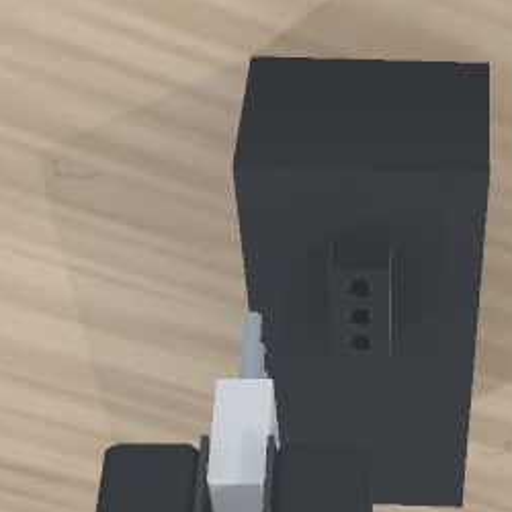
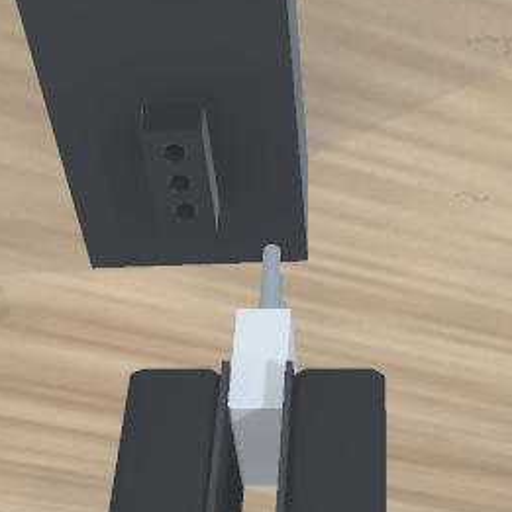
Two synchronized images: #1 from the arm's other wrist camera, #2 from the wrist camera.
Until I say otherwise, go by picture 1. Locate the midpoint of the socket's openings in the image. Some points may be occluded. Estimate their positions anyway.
(359, 318)
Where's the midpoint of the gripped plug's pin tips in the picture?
(256, 346)
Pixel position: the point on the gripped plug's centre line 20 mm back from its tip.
(246, 484)
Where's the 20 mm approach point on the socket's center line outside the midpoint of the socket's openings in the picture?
(350, 443)
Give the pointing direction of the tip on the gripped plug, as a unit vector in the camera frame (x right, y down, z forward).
[0.00, -0.80, 0.60]
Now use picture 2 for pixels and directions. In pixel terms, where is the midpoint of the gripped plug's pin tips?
(275, 277)
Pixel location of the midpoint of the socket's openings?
(179, 184)
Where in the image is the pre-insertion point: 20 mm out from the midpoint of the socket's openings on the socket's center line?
(170, 306)
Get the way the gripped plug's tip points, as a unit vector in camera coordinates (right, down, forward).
[0.00, -0.80, 0.60]
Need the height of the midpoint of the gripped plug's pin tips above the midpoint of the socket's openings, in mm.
10.7 mm
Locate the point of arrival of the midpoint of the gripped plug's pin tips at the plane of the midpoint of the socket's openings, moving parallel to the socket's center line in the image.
(276, 215)
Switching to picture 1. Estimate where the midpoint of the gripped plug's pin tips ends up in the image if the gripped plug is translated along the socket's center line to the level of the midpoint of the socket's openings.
(265, 281)
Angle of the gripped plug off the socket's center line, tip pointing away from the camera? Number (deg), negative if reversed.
0
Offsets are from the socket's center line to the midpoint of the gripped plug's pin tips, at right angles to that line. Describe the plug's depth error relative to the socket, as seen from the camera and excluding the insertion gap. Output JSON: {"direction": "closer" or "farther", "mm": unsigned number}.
{"direction": "closer", "mm": 4.7}
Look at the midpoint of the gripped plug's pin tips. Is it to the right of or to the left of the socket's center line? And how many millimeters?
Left, 12.2 mm
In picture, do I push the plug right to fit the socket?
Yes
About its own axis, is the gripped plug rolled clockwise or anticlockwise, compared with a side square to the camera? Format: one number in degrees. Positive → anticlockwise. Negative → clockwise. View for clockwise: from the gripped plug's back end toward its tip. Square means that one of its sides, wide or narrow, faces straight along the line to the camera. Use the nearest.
+7
